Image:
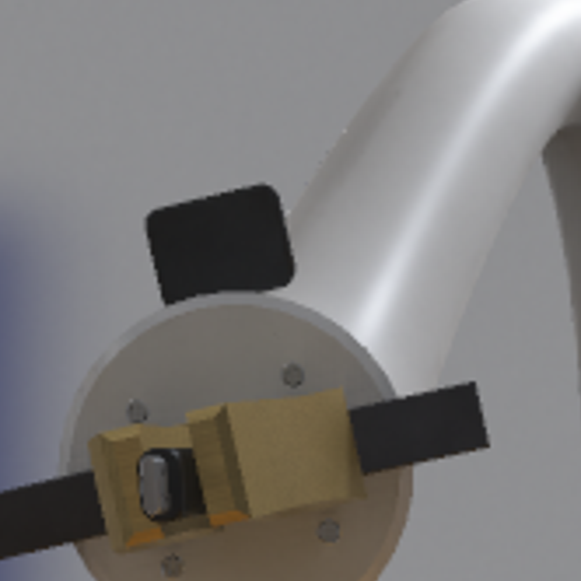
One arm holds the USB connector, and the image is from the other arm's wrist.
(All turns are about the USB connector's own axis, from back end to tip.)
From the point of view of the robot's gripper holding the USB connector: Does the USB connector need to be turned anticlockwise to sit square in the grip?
No
